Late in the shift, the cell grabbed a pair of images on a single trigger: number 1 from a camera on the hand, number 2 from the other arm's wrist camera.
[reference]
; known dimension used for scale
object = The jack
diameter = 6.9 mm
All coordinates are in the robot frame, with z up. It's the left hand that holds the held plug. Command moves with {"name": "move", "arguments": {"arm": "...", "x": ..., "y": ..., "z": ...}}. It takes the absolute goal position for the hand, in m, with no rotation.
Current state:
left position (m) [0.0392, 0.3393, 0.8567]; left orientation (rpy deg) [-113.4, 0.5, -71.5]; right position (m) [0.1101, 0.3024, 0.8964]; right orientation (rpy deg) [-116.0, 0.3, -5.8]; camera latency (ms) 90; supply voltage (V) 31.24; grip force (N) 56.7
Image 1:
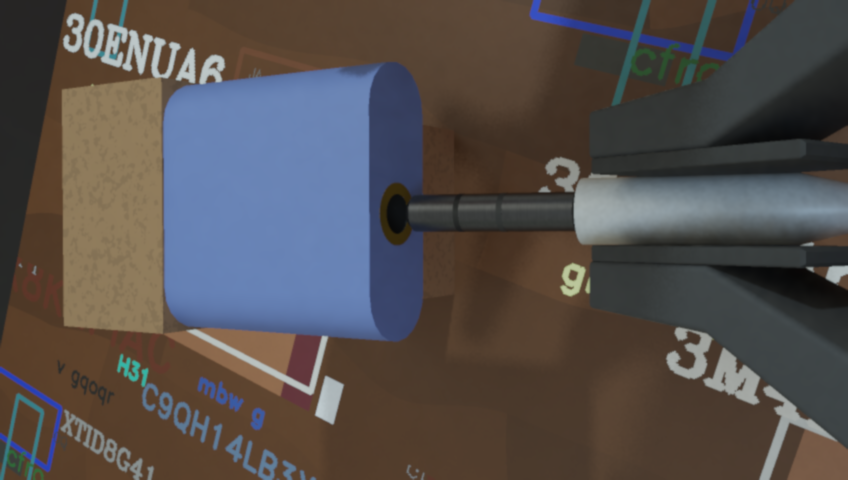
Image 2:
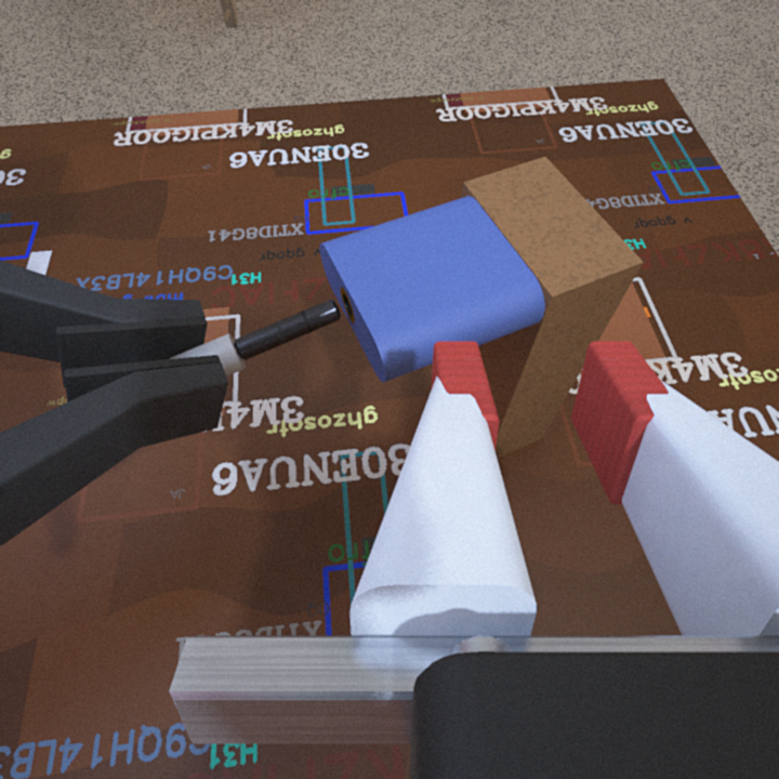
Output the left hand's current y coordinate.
0.3393 m
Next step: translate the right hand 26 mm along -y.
{"name": "move", "arguments": {"arm": "right", "x": 0.1101, "y": 0.2764, "z": 0.8964}}
